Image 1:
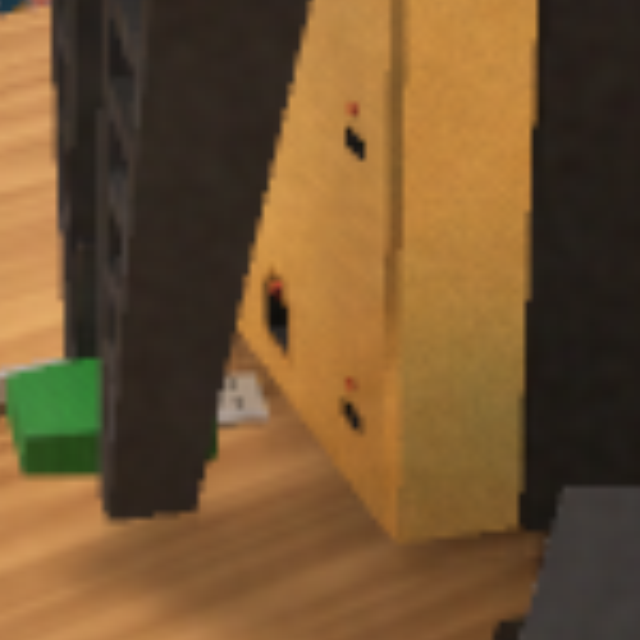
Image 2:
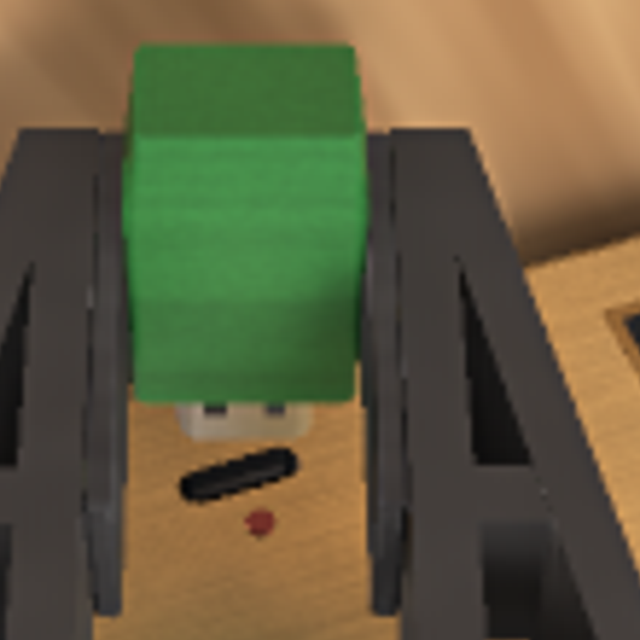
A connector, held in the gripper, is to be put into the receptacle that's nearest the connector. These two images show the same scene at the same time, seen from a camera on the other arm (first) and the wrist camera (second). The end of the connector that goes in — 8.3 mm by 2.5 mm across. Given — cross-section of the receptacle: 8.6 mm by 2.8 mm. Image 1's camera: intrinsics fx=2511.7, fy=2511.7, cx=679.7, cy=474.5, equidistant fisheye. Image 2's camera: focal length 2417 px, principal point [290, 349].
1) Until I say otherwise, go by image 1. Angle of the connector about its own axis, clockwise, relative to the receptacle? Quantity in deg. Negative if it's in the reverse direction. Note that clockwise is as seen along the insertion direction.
+19.7
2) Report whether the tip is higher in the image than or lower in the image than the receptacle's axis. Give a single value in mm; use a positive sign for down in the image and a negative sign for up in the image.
-3.3
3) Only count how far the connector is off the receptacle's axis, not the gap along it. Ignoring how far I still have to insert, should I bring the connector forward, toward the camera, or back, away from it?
I should bring it back.
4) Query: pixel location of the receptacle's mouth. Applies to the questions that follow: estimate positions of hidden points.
[351, 415]
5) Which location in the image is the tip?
[261, 398]
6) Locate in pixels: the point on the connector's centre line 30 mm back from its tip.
[20, 425]
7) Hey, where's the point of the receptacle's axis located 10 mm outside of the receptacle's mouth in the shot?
[274, 424]
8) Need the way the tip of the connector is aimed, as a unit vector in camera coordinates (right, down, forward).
[0.92, -0.11, 0.38]
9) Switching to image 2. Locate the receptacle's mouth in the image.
[239, 475]
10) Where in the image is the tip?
[245, 424]
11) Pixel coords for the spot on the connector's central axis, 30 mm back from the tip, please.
[245, 97]
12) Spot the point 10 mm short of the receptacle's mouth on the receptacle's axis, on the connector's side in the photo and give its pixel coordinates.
[239, 388]
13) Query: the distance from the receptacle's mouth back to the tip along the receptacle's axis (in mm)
11.9 mm
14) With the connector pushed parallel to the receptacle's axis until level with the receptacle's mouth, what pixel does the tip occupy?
[244, 527]
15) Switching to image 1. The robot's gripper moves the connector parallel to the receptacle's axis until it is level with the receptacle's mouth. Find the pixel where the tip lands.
[354, 388]
